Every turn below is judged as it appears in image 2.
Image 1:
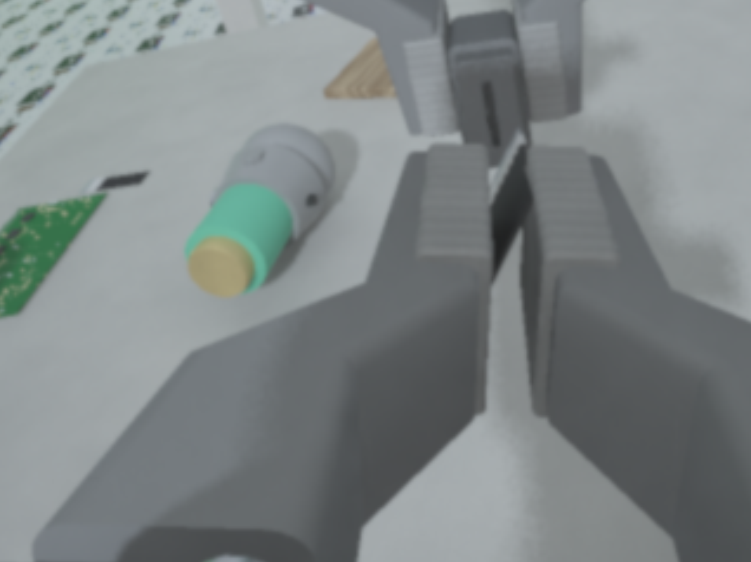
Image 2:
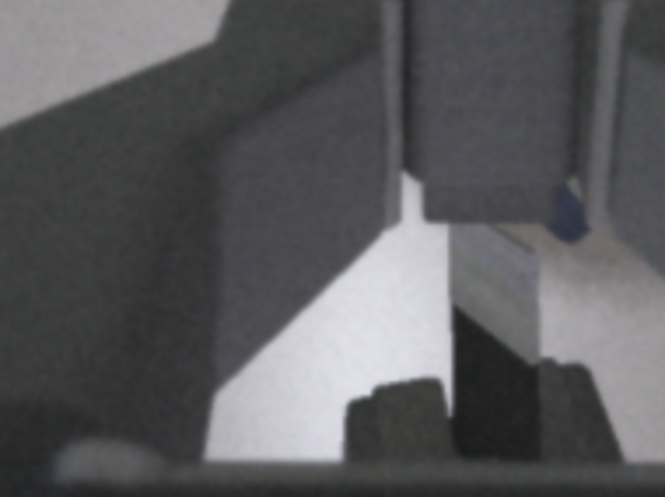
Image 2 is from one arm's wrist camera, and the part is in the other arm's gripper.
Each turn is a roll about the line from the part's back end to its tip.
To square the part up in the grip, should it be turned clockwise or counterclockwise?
clockwise
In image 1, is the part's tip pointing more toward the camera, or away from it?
away
